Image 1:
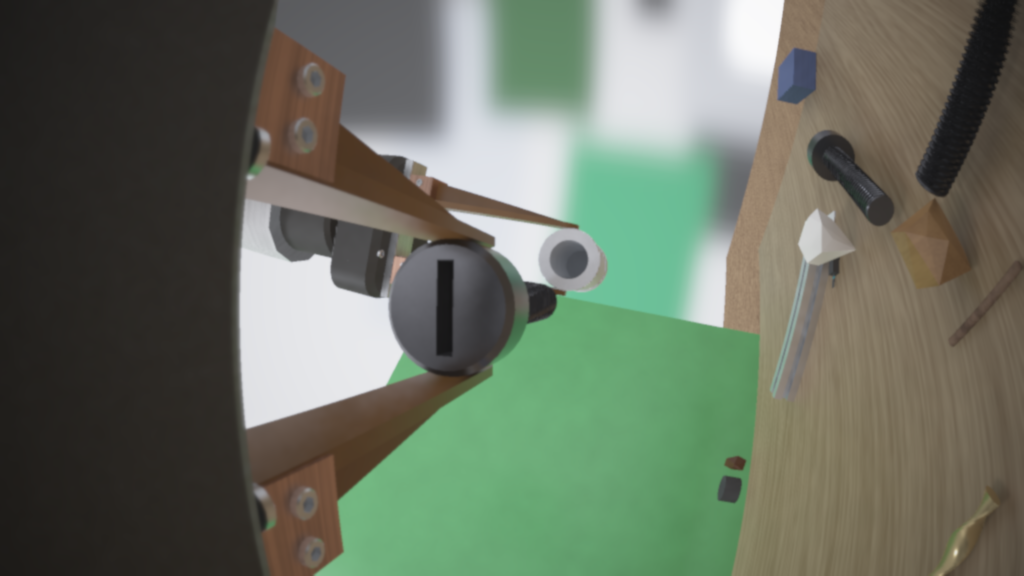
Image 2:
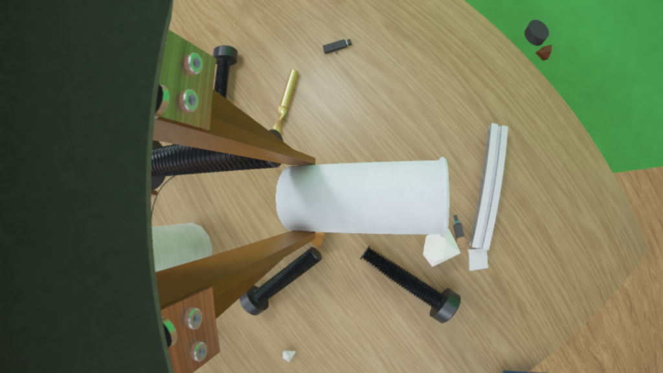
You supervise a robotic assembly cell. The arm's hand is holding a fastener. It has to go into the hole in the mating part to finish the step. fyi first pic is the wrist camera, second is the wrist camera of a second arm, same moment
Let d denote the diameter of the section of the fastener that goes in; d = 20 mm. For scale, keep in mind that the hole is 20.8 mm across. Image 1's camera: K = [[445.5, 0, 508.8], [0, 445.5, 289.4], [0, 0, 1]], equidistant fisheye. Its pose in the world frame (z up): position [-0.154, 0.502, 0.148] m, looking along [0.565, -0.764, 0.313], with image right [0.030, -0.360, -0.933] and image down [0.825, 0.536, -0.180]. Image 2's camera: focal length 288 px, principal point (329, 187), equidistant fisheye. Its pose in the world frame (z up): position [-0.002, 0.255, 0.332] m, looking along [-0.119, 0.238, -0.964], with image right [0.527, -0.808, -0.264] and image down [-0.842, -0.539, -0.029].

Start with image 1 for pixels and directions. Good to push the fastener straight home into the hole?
No. Move the fastener 15.2 mm to the right and 22.3 mm toward the top of the picture. Then push it straight in.
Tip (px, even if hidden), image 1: (539, 301)
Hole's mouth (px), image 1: (568, 259)
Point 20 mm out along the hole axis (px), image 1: (564, 256)
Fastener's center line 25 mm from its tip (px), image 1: (528, 302)
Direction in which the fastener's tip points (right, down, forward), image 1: [0.27, 0.01, 0.96]
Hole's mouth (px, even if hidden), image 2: (291, 198)
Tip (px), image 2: (276, 148)
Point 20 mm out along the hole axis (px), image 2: (259, 198)
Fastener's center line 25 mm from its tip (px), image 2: (235, 152)
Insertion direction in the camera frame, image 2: [0.94, -0.01, -0.33]
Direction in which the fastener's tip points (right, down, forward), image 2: [0.95, -0.03, -0.30]
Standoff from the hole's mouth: 2.9 mm
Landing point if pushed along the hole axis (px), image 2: (281, 147)
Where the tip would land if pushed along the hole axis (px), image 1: (540, 301)
